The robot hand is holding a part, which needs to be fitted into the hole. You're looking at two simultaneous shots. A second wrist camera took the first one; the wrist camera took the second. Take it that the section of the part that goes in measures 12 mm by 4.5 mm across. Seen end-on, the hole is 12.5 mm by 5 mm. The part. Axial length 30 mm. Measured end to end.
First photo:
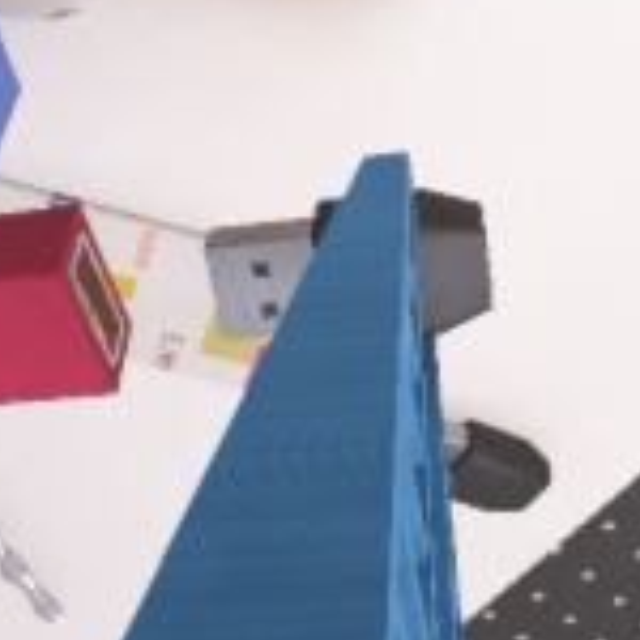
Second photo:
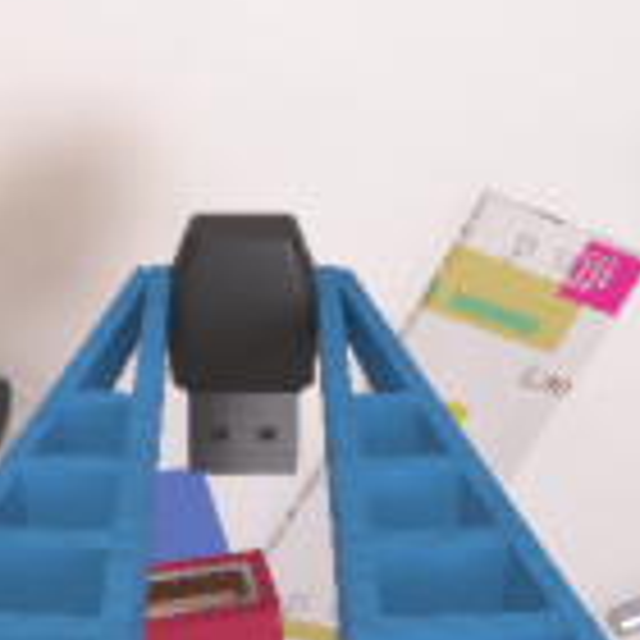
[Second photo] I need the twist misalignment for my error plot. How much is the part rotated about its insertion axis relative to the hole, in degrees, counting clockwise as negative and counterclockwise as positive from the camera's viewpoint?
-12°
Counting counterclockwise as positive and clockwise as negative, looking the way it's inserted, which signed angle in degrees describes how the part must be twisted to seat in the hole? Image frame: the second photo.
12°
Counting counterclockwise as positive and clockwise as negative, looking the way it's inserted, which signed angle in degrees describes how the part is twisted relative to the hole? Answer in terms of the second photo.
-12°
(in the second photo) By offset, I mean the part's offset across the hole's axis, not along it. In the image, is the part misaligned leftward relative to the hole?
No
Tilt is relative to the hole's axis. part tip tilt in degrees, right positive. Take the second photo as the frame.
-2
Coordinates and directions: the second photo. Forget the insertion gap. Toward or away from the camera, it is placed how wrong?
Too far away from the camera
